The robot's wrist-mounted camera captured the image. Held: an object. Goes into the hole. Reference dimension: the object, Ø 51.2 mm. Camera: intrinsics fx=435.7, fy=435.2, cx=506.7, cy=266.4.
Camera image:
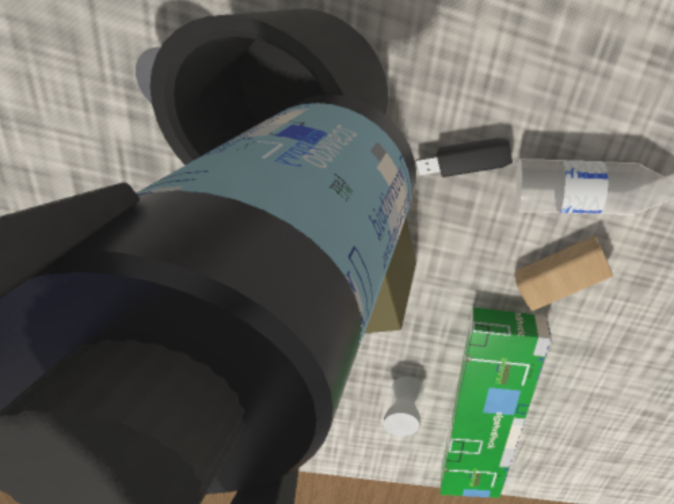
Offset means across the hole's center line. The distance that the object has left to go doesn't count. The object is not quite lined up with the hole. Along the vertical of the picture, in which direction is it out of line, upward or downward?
Downward
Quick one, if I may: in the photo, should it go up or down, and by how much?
Up, 14.1 mm
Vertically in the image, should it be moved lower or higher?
Higher
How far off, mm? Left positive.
-31.4 mm
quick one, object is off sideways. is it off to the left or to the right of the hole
to the right
